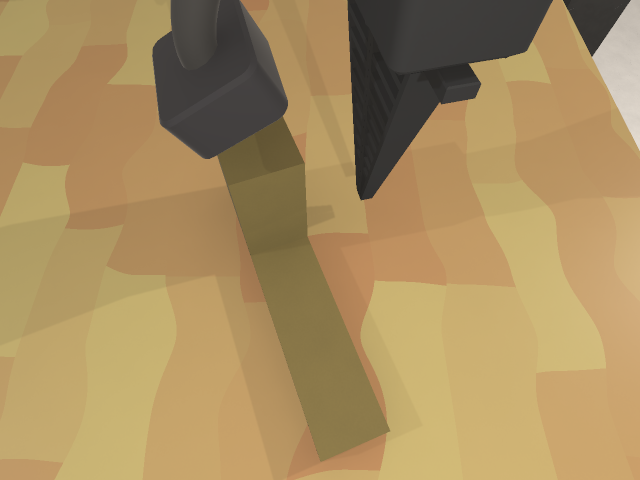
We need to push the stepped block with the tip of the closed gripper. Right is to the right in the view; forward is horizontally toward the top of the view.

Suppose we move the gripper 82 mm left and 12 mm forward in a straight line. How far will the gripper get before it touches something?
About 37 mm
